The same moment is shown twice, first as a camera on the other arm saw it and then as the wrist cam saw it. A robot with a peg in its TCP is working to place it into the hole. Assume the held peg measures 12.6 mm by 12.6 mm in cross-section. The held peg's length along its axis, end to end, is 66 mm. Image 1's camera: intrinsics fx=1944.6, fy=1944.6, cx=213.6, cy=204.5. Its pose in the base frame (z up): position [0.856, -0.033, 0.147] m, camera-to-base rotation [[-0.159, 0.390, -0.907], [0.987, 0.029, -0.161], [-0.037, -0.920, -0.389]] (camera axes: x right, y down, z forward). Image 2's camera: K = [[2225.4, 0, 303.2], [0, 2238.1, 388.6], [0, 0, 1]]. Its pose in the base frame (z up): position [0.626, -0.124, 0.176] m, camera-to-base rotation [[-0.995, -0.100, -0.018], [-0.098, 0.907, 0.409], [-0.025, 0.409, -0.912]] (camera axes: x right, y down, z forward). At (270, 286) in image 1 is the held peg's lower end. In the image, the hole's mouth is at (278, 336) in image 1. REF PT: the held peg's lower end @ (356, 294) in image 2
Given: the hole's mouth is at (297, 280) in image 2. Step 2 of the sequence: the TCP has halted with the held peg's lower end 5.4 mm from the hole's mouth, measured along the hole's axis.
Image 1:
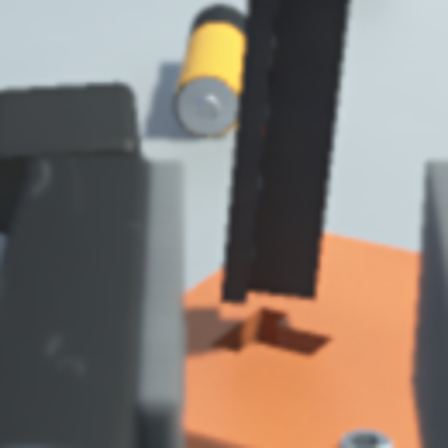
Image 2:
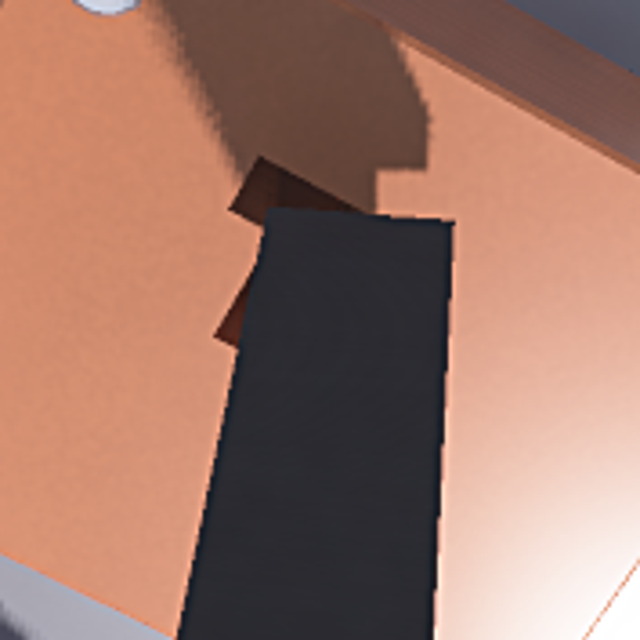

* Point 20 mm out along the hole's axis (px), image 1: (275, 199)
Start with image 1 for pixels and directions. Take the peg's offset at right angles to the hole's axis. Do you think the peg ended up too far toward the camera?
No
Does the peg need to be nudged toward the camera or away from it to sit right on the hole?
Toward it
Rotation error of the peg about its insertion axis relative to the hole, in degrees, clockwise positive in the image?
-26
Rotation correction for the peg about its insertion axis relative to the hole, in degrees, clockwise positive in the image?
+26
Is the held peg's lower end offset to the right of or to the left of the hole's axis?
Left
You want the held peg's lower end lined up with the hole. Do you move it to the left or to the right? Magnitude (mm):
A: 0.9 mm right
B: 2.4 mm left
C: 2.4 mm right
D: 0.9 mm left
A
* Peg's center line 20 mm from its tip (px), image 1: (284, 153)
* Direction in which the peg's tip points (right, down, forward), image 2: [0.08, -0.51, 0.85]
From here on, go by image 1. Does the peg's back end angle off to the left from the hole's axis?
No
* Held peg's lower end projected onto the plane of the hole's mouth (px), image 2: (356, 266)
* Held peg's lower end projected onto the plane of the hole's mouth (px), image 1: (271, 322)
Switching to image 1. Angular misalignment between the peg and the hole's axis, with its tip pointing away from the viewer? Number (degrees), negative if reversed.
4
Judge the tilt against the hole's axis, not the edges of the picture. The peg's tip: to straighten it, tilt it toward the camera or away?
Toward, by 4°.
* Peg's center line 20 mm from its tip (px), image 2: (336, 451)
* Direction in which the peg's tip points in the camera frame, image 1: [-0.08, 0.89, 0.45]
